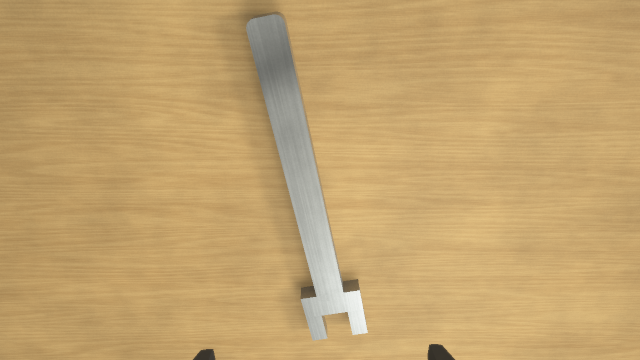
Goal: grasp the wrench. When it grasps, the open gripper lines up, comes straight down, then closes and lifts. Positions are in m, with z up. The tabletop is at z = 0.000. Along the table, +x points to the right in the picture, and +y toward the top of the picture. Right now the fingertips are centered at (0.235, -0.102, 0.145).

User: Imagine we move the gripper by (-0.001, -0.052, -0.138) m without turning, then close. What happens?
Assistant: It's held firmly, and lifts cleanly.

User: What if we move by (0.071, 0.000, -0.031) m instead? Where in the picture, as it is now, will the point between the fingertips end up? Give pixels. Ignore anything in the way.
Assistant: (511, 276)

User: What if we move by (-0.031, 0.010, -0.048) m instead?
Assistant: (239, 231)

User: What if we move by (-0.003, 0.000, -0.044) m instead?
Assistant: (311, 256)

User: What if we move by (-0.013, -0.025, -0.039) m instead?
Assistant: (287, 312)
